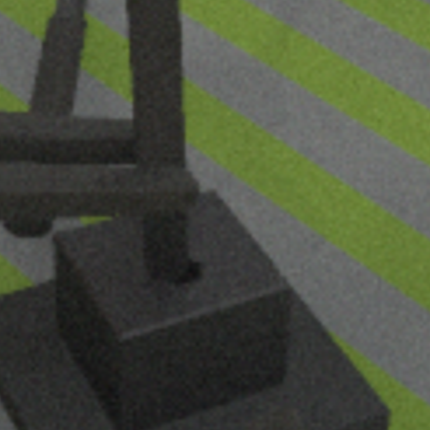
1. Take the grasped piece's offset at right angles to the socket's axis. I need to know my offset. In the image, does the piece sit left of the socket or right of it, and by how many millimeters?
Left of it, 2.2 mm
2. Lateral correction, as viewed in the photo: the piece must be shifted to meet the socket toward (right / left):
Right
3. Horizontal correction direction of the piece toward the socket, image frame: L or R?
R
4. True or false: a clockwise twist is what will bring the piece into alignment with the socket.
True
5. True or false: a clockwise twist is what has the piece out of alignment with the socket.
False
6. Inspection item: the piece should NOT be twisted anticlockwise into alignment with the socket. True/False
True
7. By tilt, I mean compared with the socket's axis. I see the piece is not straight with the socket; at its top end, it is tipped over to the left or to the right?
It is tipped to the left.
